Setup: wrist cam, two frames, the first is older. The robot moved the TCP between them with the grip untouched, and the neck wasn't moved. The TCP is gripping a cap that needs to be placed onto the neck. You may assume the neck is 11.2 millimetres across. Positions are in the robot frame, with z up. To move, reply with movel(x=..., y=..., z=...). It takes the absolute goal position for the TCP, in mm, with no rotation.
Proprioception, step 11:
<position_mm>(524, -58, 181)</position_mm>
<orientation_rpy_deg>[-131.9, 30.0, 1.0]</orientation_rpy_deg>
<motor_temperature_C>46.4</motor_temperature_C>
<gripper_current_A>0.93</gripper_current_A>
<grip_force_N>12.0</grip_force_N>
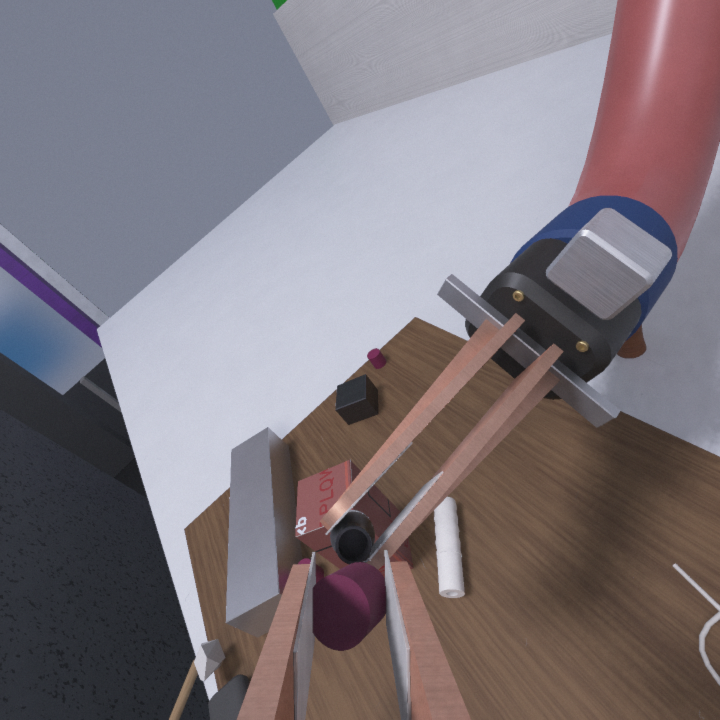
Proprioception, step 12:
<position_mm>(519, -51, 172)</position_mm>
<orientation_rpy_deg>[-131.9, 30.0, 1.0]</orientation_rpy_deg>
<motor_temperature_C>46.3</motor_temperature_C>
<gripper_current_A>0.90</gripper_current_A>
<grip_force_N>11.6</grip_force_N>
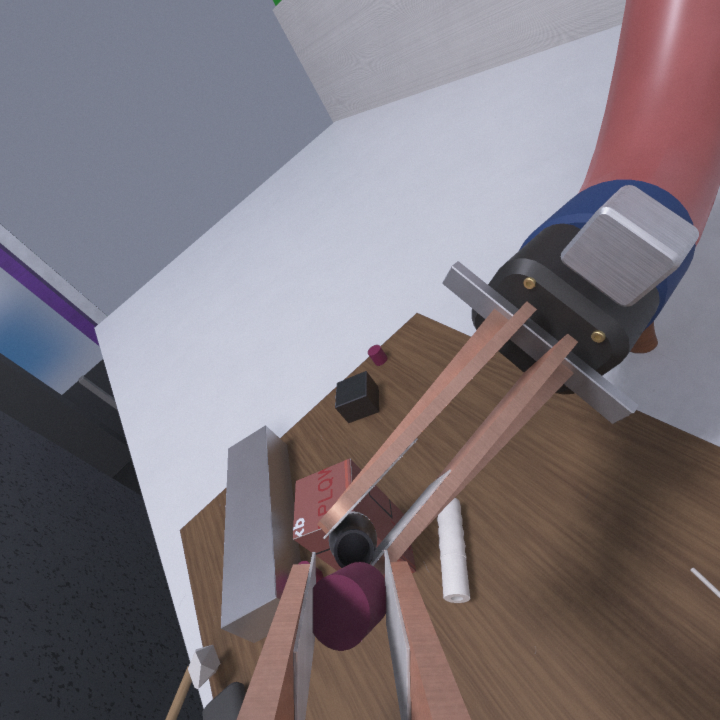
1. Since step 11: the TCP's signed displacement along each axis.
(-5, 7, -9)

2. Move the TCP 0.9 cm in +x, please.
movel(x=528, y=-51, z=172)

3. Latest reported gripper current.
0.90 A
